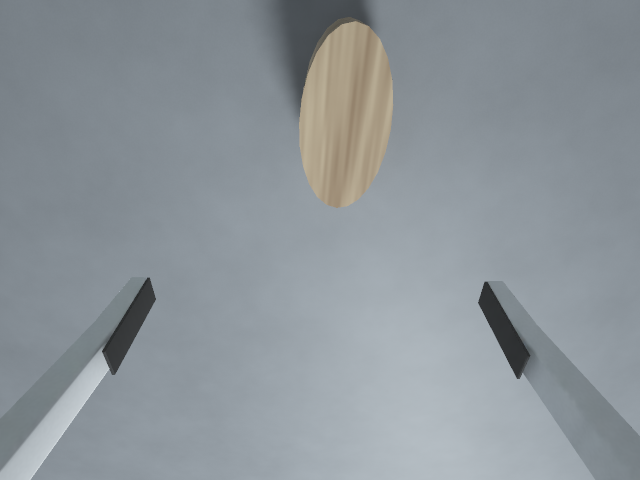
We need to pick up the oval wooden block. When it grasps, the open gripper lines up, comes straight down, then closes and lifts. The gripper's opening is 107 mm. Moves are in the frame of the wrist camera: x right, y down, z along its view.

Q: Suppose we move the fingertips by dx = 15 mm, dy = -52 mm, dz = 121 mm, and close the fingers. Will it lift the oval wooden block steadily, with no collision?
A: No

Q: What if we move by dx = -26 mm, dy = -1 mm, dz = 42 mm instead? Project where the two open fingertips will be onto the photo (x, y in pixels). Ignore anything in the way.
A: (136, 273) and (381, 276)

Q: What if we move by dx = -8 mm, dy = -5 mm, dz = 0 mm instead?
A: (128, 274) and (456, 277)
